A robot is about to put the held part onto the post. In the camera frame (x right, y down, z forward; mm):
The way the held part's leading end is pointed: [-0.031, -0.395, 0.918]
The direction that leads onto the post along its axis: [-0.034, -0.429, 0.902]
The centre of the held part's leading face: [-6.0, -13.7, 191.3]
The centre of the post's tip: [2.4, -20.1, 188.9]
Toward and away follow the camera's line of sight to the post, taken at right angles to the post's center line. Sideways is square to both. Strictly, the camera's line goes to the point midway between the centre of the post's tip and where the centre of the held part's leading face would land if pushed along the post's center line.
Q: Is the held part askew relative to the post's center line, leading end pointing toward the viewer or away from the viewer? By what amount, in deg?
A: away, 2 degrees

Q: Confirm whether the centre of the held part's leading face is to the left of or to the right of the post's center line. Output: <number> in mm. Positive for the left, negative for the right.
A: 9

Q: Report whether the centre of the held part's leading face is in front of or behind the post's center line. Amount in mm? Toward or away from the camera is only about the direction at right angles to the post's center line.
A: behind, 6 mm
